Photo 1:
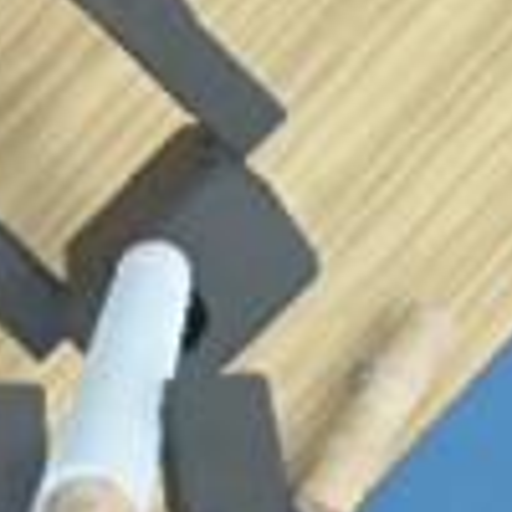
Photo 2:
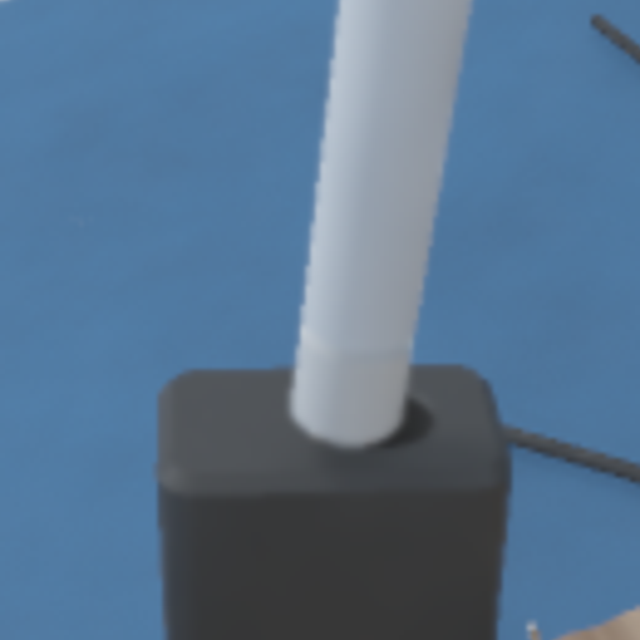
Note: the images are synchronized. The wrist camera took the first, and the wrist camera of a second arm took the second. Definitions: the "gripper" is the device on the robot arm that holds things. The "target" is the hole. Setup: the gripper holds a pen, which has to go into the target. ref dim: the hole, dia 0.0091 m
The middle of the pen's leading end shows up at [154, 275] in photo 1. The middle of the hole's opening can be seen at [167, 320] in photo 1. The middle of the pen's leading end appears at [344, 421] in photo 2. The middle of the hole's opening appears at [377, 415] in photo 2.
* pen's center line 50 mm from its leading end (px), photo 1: [119, 406]
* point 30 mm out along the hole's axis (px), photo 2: [393, 41]
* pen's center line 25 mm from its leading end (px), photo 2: [389, 113]
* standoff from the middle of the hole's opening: 2.7 mm
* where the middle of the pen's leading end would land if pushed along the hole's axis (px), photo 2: [343, 452]
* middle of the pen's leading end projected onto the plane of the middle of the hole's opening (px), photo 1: [153, 270]
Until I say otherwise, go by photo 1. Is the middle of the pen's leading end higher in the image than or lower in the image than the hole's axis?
higher
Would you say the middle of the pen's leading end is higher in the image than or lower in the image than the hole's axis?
higher
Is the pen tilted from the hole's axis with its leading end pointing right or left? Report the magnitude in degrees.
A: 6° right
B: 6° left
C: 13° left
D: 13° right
A
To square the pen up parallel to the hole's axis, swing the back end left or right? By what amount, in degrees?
right, 6°
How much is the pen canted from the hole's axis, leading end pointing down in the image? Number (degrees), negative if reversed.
-1
